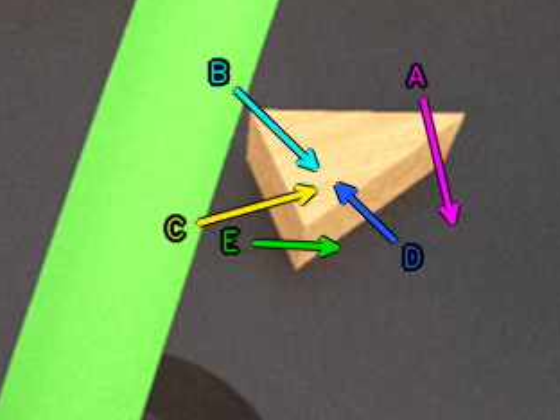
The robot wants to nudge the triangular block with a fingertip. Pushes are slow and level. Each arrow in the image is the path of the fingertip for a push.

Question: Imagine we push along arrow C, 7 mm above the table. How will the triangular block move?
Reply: It slides along with almost no turn.
